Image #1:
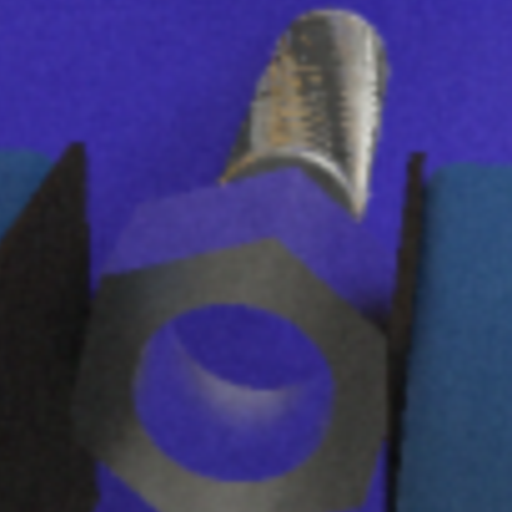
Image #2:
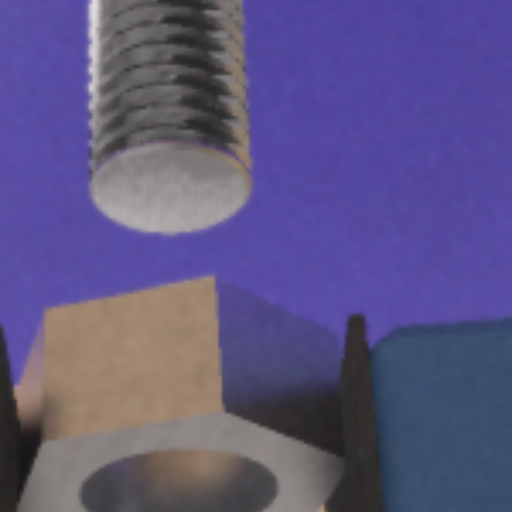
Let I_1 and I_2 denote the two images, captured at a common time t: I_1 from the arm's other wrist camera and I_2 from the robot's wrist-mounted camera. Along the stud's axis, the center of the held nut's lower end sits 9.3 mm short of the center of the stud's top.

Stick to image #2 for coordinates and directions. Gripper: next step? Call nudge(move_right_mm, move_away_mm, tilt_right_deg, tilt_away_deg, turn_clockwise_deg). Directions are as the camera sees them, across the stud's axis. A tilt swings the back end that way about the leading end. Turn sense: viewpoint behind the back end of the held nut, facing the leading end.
nudge(0.0, 0.1, -1, 3, 0)

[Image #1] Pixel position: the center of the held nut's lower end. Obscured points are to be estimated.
(260, 309)

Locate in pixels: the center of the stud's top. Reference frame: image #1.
(285, 220)

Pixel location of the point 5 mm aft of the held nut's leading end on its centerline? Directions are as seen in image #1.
(241, 370)

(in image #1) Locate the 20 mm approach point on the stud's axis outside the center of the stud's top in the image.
(220, 439)

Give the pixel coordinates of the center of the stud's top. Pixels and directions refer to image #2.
(171, 192)

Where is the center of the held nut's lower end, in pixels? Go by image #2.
(173, 360)

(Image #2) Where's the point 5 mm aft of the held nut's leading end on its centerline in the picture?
(177, 457)

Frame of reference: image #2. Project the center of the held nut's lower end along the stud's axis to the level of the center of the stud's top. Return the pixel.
(170, 191)

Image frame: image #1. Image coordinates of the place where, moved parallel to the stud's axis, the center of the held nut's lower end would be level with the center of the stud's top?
(285, 222)
